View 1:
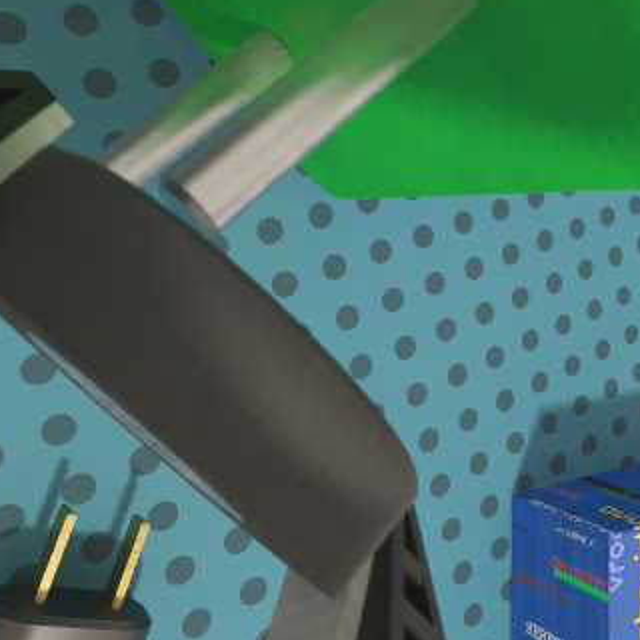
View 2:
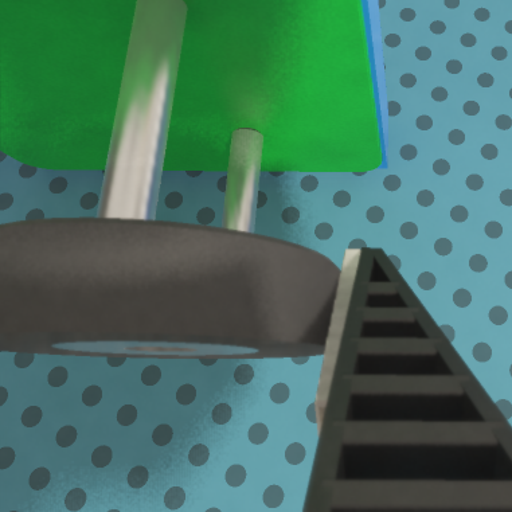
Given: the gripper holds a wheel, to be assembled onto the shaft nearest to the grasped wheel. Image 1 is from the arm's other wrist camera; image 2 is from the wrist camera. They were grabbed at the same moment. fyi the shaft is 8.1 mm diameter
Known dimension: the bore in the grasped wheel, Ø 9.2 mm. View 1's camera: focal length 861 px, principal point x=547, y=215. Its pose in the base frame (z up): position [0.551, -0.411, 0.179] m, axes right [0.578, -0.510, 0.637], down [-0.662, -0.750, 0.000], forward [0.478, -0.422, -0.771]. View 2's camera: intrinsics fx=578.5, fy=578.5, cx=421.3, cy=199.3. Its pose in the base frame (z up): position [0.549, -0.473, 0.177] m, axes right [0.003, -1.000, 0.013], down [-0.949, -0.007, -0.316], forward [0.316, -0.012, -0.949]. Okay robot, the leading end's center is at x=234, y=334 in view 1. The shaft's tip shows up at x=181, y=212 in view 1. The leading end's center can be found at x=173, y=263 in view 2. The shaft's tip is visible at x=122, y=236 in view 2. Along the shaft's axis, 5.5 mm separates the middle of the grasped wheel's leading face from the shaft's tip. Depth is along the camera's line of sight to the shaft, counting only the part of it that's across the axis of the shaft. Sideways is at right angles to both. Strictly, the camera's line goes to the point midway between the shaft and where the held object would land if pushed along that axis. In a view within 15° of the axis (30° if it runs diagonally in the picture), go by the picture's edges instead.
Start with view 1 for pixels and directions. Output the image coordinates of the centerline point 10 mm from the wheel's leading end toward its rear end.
x=152, y=414
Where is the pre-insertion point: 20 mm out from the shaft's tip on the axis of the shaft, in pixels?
x=5, y=360
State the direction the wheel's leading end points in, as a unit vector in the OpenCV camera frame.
[0.58, -0.67, 0.48]
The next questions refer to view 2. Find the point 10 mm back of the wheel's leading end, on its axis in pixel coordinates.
x=163, y=335
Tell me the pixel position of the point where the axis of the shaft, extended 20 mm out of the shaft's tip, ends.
x=99, y=371
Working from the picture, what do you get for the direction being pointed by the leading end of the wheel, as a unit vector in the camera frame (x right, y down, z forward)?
[0.00, -0.95, 0.32]
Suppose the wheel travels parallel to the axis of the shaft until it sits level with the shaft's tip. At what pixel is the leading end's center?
x=178, y=226
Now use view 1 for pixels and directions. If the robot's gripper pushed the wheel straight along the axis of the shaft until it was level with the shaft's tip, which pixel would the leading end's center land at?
x=275, y=294
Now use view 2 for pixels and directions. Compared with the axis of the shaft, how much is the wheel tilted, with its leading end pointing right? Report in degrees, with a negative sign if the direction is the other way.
0
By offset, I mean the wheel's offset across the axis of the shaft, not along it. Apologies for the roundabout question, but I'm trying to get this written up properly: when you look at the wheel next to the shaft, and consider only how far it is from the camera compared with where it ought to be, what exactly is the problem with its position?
It's too close to the camera
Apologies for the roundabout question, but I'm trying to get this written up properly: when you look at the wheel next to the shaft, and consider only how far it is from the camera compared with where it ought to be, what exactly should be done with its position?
Move it farther from the camera
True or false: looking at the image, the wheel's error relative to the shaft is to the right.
True
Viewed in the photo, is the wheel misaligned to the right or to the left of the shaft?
Right
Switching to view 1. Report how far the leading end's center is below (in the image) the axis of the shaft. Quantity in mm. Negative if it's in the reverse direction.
12
